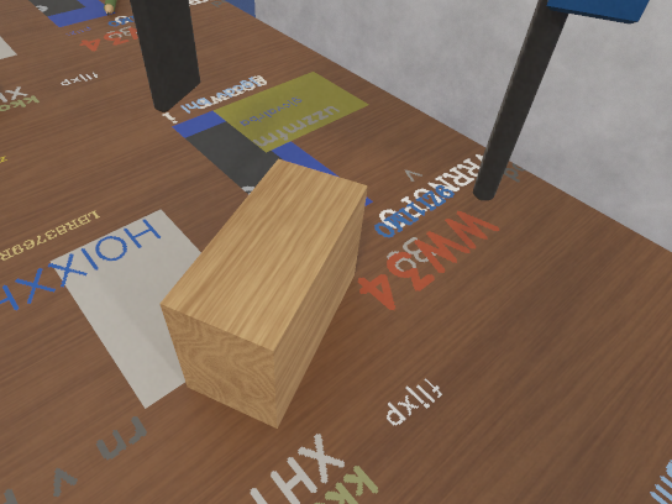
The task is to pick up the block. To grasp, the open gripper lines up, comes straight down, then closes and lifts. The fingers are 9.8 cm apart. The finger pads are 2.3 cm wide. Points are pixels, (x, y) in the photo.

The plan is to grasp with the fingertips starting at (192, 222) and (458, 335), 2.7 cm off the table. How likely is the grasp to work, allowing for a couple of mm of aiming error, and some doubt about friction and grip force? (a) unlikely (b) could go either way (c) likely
c
